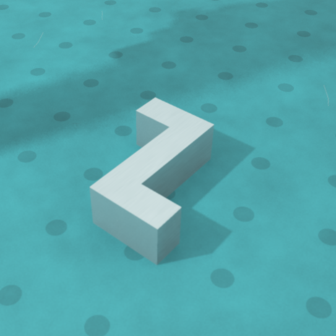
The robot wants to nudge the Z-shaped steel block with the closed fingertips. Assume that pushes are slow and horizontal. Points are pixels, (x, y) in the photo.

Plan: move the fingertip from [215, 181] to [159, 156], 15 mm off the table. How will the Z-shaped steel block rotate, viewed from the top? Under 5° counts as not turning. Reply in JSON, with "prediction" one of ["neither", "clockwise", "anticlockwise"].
{"prediction": "anticlockwise"}
